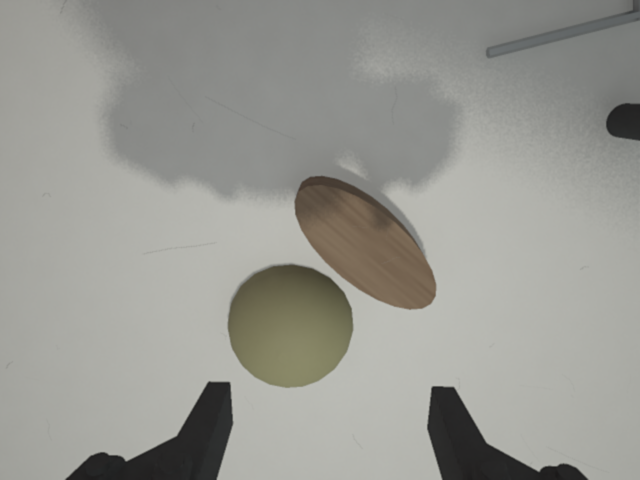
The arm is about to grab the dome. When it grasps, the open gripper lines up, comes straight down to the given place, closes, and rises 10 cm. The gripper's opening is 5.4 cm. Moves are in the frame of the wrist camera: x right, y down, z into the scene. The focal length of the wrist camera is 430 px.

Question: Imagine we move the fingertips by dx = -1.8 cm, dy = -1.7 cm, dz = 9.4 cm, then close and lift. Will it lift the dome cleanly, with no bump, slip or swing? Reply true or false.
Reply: false

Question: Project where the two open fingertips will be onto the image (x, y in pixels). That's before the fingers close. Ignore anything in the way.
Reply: [233, 296] and [343, 298]

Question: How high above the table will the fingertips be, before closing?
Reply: 2.7 cm
